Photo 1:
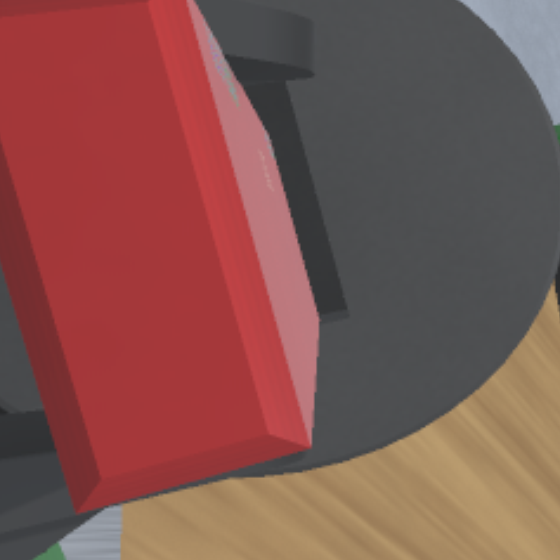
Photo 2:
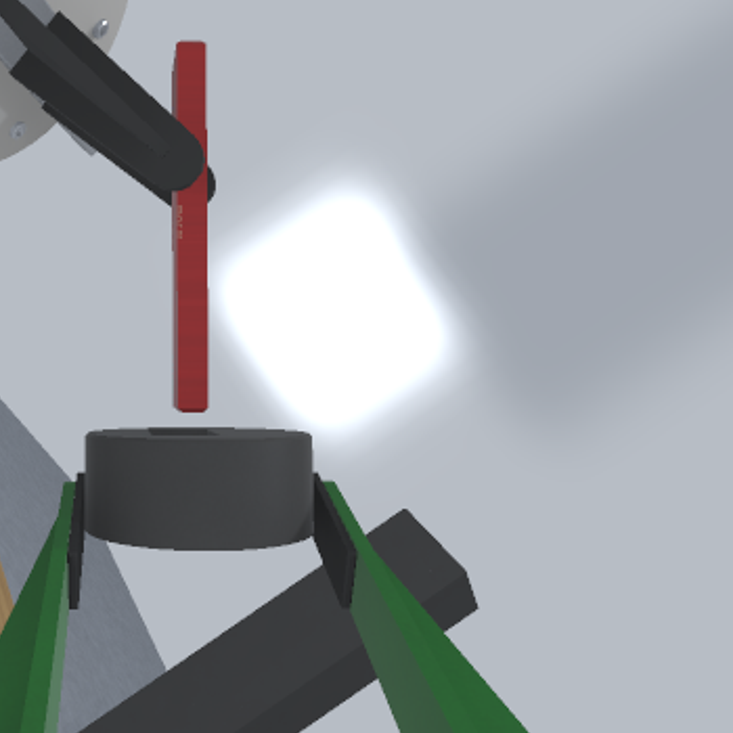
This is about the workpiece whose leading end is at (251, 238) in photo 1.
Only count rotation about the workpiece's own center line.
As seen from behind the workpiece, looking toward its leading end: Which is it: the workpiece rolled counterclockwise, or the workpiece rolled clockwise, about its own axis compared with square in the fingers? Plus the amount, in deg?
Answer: counterclockwise, 14°

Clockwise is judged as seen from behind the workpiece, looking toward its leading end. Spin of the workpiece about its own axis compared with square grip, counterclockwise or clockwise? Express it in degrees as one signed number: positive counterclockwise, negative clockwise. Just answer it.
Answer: +14
